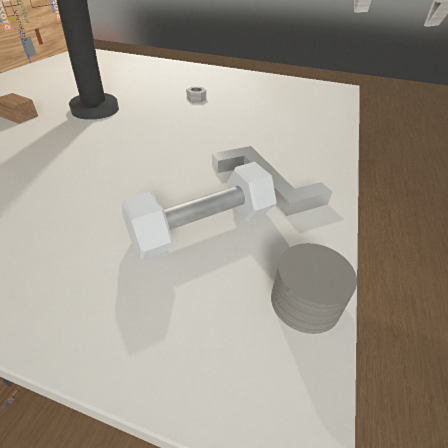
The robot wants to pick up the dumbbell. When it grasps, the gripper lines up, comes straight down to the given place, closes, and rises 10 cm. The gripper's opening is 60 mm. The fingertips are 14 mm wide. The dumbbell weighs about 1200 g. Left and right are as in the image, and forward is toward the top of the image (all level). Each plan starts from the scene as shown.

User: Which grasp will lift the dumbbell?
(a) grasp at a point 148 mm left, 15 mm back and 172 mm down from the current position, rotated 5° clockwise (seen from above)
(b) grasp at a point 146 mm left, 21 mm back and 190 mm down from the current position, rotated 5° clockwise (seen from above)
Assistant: (b)

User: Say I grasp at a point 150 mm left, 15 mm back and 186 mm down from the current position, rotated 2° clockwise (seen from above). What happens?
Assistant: It's held firmly, and lifts cleanly.

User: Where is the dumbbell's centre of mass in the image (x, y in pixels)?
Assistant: [202, 207]
